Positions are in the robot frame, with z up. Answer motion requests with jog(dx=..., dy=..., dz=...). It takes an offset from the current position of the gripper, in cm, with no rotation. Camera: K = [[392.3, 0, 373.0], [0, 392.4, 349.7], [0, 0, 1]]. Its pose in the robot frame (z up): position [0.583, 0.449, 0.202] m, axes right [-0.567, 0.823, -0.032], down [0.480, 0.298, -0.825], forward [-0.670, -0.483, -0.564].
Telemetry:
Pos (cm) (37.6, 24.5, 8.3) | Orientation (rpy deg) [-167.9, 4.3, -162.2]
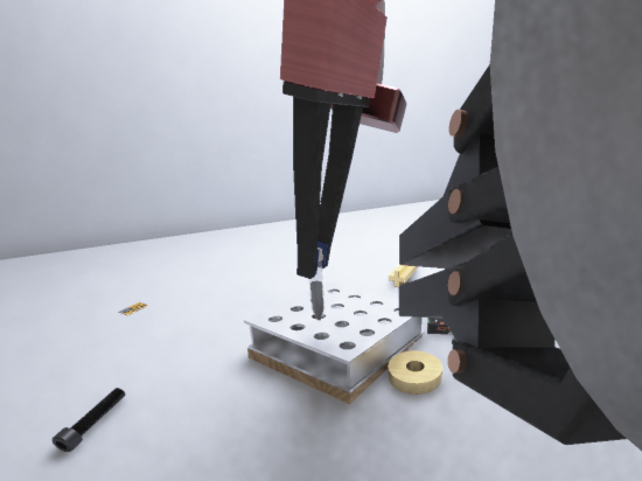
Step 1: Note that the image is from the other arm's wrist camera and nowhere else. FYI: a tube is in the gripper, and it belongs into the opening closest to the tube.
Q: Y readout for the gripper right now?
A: 24.5
